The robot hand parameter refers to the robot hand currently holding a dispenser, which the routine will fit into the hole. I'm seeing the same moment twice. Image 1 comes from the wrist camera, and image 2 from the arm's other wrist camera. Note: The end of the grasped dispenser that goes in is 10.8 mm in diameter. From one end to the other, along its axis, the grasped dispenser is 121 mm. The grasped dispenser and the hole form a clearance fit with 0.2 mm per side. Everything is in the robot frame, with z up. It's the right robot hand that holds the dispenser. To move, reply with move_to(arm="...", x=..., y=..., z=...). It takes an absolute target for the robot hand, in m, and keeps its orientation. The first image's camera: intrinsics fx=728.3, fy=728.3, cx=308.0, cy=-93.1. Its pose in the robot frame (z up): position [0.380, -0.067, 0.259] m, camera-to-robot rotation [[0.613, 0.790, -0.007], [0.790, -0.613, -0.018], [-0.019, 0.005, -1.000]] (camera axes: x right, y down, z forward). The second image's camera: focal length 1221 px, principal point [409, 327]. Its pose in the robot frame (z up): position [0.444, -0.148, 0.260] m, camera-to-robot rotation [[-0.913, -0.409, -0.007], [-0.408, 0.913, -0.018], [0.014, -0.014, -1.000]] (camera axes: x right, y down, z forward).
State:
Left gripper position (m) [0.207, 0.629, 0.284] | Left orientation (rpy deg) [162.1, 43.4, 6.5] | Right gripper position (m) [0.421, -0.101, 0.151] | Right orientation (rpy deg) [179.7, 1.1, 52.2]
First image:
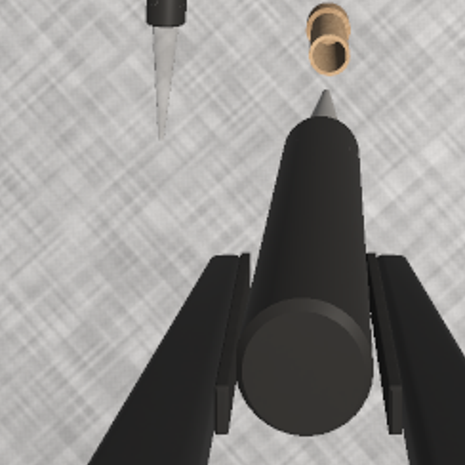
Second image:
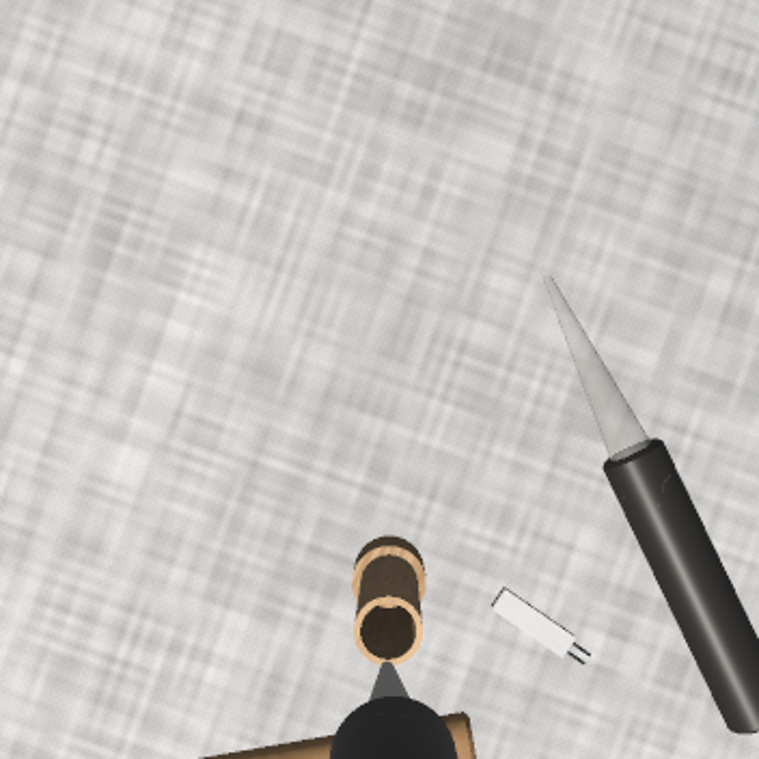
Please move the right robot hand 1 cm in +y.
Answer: move_to(arm="right", x=0.421, y=-0.091, z=0.151)
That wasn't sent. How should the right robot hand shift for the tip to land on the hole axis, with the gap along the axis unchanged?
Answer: move_to(arm="right", x=0.420, y=-0.098, z=0.151)
